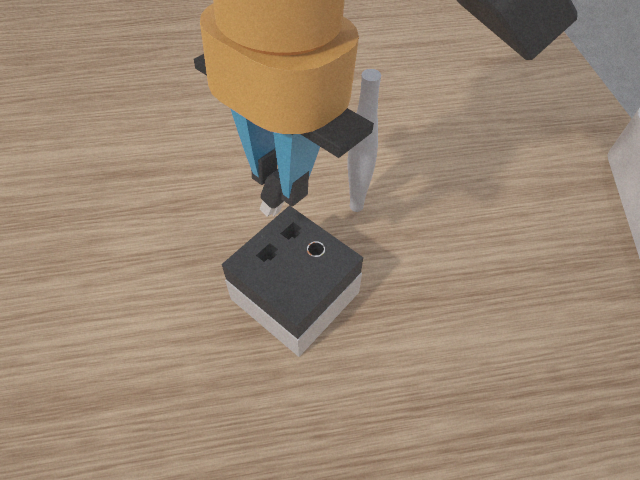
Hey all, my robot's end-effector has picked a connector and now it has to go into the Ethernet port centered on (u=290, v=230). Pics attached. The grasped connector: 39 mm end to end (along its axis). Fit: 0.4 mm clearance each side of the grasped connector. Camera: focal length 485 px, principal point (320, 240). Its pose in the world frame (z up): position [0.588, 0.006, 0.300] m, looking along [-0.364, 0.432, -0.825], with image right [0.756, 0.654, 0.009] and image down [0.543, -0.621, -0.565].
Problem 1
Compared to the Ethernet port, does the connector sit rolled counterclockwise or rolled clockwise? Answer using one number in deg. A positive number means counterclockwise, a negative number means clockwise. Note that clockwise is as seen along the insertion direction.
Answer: 0
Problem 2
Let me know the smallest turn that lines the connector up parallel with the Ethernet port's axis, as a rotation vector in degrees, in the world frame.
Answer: [3, -18, 0]
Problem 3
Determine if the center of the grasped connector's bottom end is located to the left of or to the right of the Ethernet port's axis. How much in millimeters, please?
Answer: left, 11.3 mm
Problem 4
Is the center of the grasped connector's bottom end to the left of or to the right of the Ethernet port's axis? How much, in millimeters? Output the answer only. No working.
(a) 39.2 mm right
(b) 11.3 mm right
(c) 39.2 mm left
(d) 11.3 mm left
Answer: d
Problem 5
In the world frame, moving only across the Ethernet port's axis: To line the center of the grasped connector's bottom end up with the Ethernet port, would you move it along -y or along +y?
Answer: +y
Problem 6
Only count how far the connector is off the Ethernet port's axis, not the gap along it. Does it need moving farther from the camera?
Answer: Yes.
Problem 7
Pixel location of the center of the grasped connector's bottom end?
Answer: (270, 207)
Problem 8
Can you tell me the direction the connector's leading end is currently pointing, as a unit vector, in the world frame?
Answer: [-0.31, -0.06, -0.95]
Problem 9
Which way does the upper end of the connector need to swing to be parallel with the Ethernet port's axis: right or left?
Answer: left
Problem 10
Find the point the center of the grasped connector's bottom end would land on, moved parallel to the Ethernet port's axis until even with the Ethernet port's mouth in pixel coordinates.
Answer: (273, 234)
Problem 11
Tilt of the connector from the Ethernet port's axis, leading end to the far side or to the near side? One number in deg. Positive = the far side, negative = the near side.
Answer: 11
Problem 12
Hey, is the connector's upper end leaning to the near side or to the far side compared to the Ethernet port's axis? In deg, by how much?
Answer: near side, 11 degrees
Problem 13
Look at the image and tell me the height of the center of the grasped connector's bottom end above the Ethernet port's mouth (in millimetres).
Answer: 27.5 mm
